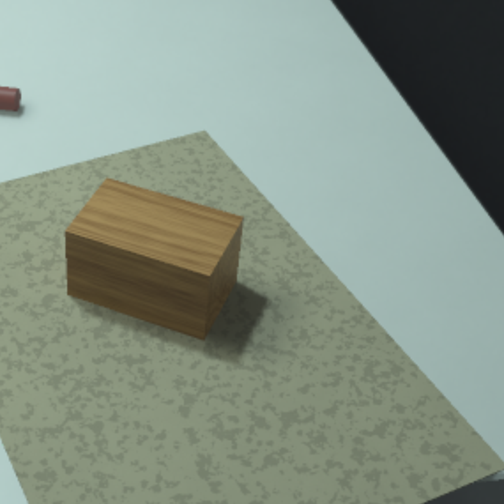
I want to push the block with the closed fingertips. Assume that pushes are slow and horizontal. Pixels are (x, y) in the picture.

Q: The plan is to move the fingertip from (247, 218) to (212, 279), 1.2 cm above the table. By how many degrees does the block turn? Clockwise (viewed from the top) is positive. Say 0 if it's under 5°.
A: 46
